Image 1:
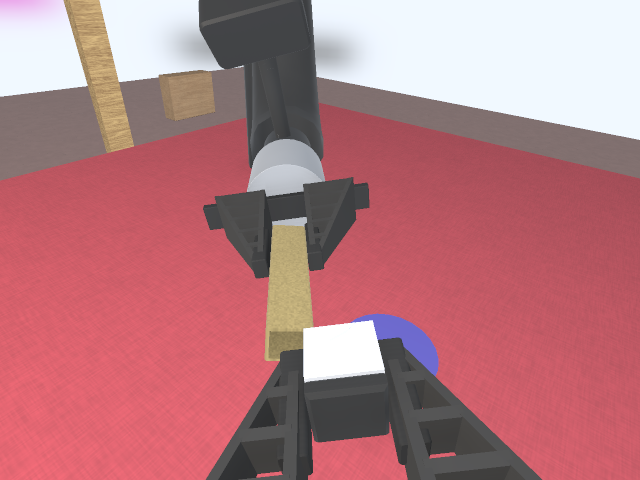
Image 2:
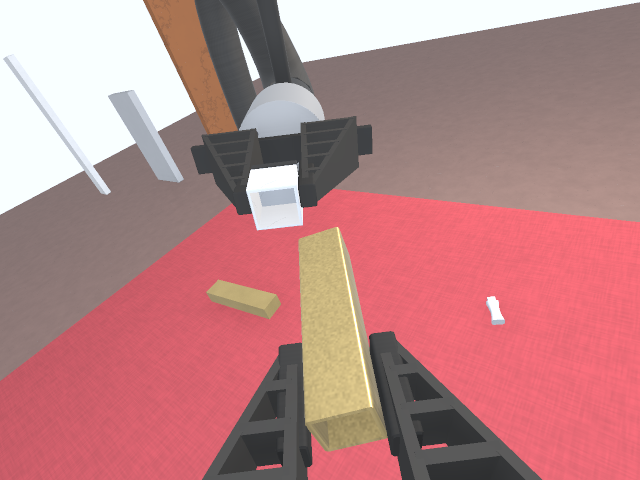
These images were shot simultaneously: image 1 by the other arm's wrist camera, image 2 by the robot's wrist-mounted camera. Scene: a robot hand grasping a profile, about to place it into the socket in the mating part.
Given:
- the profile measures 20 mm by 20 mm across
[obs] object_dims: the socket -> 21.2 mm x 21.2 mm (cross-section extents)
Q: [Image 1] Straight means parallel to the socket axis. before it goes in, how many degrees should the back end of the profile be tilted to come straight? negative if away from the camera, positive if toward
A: -2°
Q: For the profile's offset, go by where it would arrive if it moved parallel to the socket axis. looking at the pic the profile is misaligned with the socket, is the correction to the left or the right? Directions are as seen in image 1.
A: to the right
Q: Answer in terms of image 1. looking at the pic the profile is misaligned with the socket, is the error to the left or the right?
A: to the left
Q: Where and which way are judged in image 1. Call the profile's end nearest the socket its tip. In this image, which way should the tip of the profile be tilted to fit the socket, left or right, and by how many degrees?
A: Left, 2 degrees
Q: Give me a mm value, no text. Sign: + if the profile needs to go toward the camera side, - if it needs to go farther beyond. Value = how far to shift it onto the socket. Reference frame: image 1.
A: 16.2
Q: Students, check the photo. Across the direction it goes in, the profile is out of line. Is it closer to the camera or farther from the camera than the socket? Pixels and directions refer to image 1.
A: Farther
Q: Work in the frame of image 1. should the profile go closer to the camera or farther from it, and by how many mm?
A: closer to the camera, 16.2 mm
